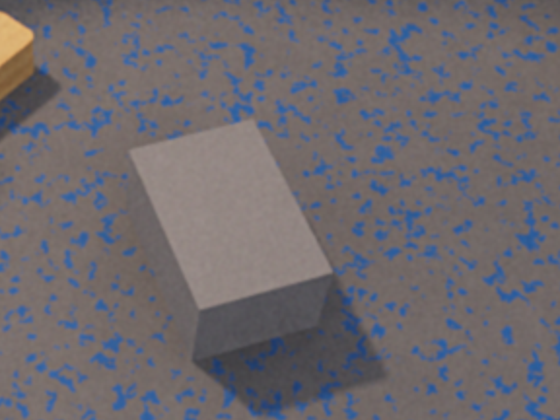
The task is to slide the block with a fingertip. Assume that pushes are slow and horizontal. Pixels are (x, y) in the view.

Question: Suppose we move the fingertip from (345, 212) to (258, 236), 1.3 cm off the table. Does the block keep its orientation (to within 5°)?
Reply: Yes.
